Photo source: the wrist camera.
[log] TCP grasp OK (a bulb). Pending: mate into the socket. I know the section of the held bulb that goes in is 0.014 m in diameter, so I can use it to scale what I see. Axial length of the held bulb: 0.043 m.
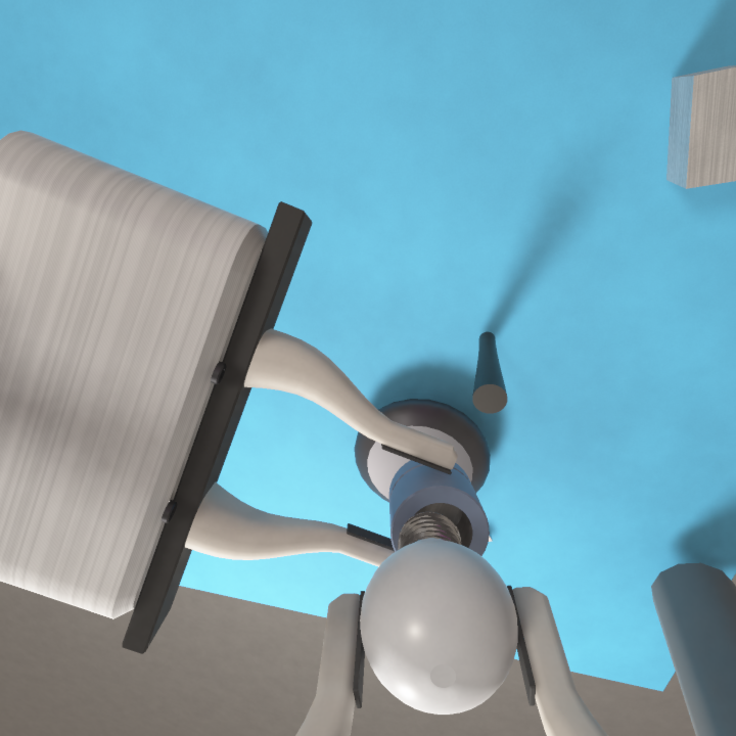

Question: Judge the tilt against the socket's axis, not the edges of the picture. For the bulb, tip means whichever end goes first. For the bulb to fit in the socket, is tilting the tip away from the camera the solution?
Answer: No

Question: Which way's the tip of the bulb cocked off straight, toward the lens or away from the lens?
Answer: Away

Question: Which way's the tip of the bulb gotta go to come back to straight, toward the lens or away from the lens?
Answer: Toward

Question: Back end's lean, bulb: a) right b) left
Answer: b

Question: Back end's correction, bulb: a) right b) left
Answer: a

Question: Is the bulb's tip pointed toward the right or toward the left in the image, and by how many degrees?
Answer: Toward the right, 2°

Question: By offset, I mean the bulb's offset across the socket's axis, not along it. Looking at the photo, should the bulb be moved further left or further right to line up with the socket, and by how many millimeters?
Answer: Further right, 2.7 mm

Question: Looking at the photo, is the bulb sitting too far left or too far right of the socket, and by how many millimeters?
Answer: Too far left, 2.7 mm
